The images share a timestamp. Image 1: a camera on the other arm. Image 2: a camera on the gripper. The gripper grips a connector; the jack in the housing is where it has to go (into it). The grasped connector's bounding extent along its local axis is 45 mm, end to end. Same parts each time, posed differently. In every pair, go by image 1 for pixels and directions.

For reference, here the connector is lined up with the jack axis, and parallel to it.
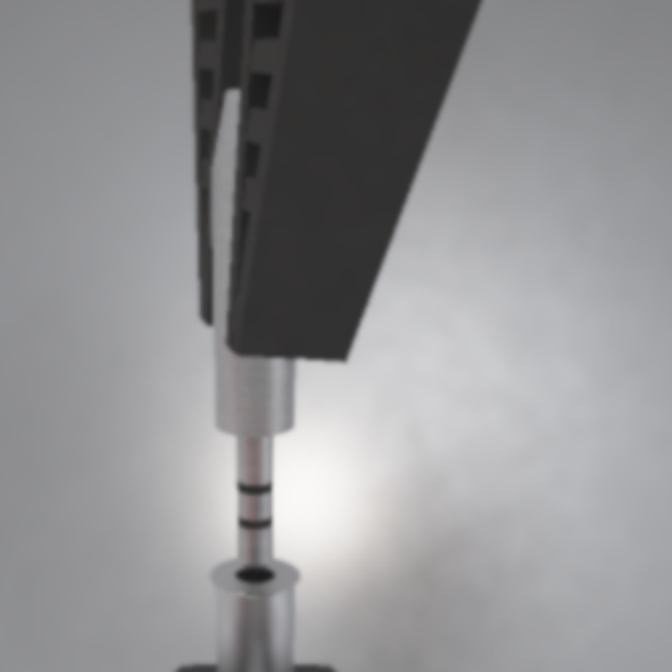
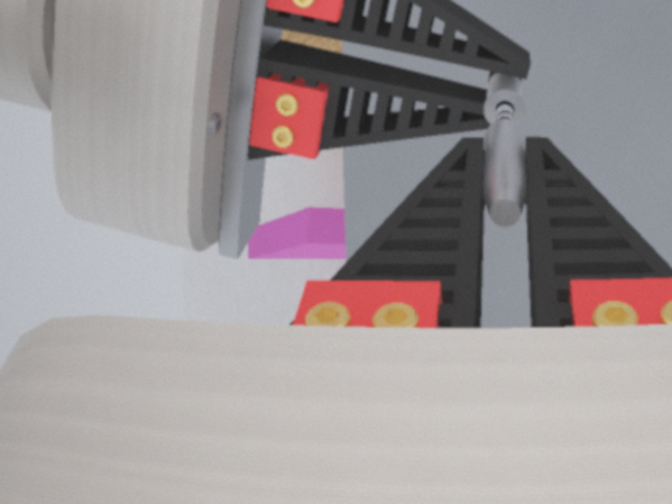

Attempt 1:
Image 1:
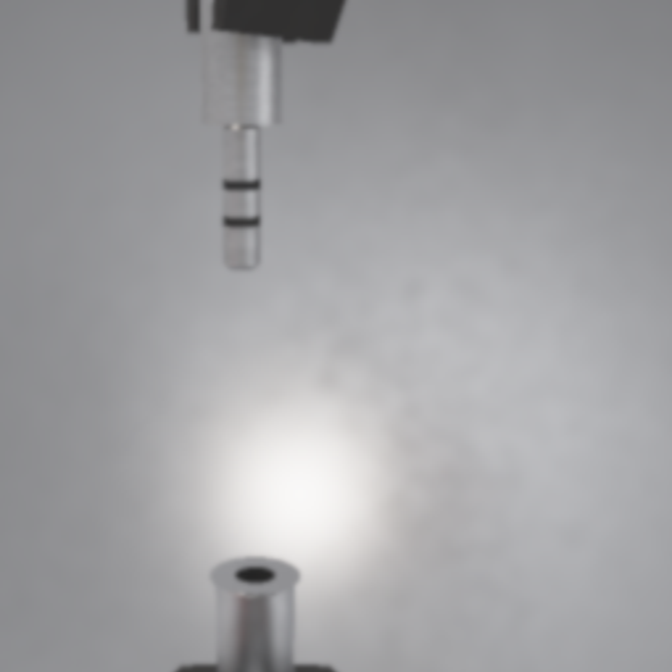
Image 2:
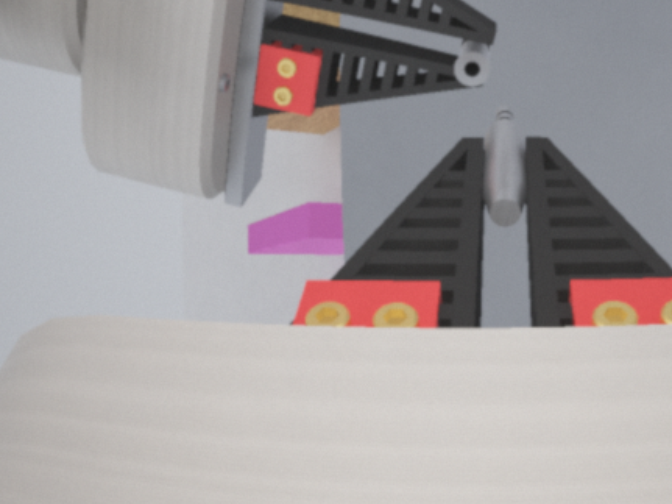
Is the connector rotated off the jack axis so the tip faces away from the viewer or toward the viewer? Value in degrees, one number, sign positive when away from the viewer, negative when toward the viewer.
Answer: 0
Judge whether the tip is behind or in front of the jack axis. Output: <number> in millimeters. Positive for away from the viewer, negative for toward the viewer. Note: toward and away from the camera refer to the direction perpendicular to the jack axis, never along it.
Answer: 8.0
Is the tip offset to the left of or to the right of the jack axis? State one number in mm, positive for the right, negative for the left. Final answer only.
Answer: -1.2

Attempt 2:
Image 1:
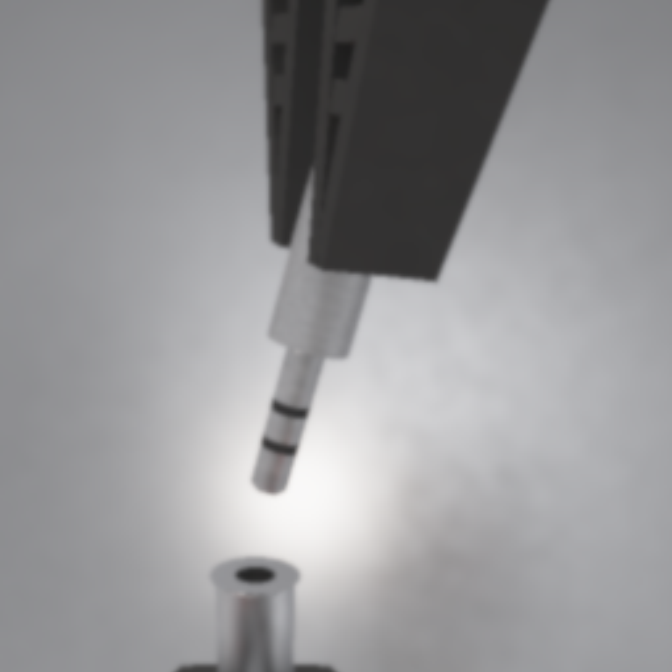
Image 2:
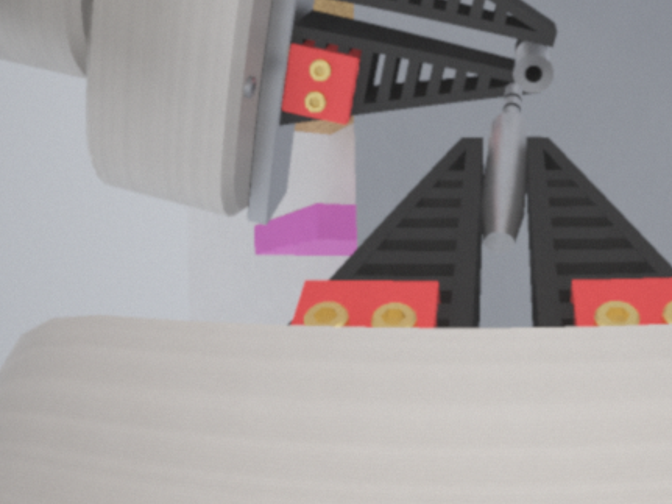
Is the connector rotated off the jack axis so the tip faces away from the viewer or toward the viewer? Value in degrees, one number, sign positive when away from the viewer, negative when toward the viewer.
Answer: 0
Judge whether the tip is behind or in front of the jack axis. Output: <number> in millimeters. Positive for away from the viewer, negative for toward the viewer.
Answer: -4.2
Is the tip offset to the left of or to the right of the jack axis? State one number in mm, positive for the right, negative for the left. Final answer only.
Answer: 1.1
